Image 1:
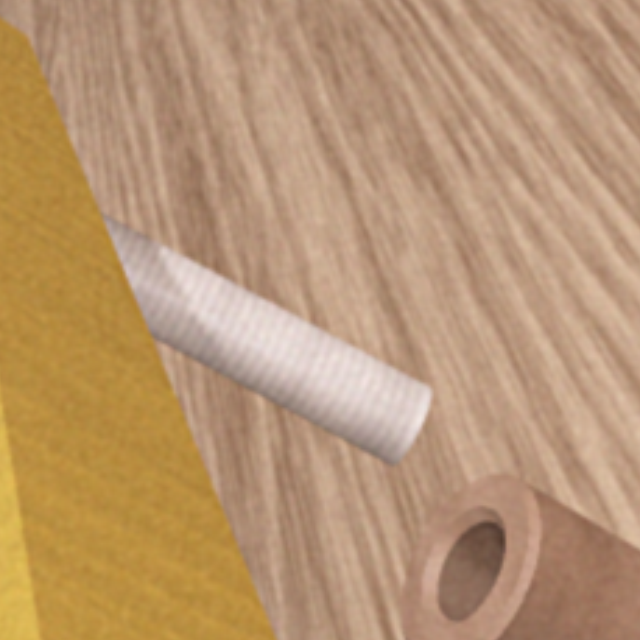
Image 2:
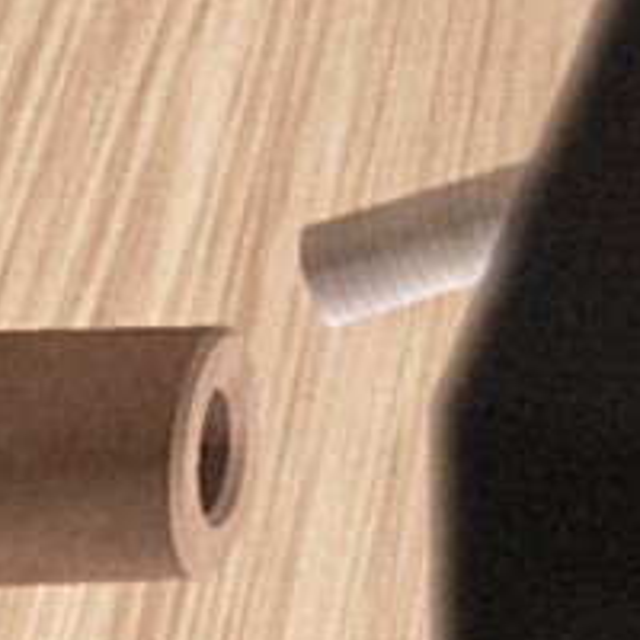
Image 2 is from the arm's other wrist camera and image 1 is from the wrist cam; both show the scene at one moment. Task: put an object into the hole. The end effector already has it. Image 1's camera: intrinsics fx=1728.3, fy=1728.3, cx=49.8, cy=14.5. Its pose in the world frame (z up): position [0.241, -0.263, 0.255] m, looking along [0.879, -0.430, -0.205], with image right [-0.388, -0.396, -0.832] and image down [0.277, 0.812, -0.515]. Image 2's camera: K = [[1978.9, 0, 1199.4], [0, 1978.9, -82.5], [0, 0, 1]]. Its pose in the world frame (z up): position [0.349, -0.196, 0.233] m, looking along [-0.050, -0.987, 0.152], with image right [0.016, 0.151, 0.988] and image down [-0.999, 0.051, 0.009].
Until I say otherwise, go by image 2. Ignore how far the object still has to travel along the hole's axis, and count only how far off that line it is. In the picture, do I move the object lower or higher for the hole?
Move it lower in the picture.
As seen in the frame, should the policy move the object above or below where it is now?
Below
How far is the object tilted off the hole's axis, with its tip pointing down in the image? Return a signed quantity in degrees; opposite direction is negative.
16.8
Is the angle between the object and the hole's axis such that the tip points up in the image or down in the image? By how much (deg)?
Down, 16.8 deg
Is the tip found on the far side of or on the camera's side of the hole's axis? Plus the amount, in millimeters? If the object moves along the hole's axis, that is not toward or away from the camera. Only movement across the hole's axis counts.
Far side, 5.6 mm
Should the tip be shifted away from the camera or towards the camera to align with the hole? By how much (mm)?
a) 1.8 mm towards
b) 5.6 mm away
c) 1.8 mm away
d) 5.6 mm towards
d
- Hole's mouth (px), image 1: (462, 565)
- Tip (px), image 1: (410, 426)
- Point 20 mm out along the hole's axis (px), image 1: (150, 386)
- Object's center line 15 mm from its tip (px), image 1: (177, 301)
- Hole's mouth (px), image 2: (223, 450)
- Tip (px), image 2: (318, 275)
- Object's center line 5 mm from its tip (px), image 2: (424, 243)
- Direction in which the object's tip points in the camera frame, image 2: [-0.94, 0.28, -0.19]
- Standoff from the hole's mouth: 2.0 mm
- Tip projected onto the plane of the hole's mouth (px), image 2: (274, 276)
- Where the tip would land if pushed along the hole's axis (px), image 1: (437, 442)
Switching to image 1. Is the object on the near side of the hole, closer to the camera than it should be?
No
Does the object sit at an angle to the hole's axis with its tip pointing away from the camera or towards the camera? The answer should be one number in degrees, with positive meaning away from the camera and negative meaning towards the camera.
-16.7
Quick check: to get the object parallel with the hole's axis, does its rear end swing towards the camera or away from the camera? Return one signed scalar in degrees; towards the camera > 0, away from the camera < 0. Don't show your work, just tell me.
16.7
